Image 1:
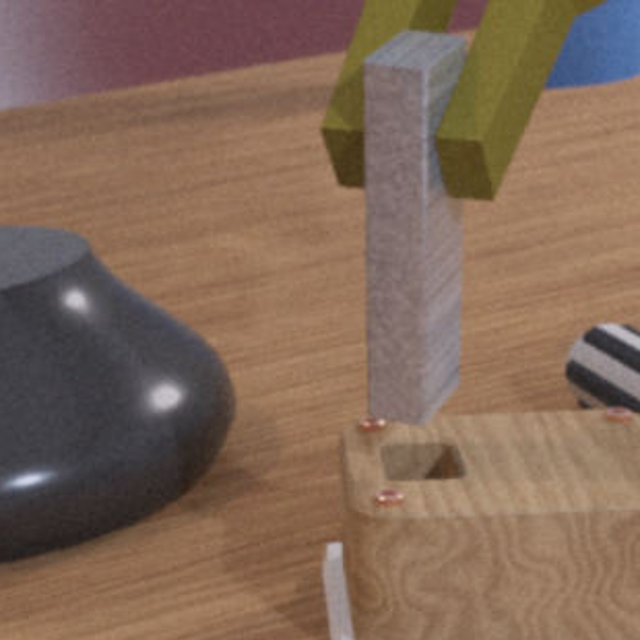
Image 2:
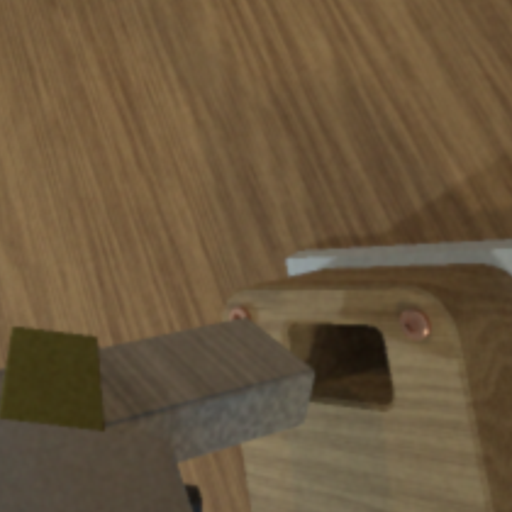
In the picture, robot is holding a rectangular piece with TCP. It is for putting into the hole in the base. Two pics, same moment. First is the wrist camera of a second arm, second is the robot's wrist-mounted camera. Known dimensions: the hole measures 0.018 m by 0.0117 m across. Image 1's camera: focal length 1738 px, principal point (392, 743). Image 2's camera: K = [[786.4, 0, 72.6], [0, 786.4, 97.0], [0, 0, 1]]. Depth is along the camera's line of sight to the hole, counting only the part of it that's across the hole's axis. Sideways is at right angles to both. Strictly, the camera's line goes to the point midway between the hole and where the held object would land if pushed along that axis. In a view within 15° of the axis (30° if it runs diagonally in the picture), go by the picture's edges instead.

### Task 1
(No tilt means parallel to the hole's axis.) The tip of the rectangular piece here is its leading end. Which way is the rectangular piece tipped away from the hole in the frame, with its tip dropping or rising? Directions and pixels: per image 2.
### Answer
dropping
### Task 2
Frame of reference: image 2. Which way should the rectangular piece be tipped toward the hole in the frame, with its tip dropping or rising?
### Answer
rising
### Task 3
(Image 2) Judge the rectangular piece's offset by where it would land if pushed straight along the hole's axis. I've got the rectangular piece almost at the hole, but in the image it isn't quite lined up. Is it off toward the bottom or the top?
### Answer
top
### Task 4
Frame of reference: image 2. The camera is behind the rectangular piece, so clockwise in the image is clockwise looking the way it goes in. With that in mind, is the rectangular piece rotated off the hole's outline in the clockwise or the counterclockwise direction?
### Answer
It's rotated off in the clockwise direction.
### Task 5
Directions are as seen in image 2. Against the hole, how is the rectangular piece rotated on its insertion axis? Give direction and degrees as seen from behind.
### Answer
Clockwise 27°
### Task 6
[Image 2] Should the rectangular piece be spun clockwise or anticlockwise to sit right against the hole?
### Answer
anticlockwise
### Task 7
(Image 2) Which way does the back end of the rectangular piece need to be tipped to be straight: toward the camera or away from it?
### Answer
The back end needs to be tipped toward the camera.
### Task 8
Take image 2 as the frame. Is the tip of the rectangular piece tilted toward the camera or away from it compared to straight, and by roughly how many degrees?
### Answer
Toward the camera, 8°
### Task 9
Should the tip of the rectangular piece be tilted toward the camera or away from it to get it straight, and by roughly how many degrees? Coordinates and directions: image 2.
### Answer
Away from the camera, 8°
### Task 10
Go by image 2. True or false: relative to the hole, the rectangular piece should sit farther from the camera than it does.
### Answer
False
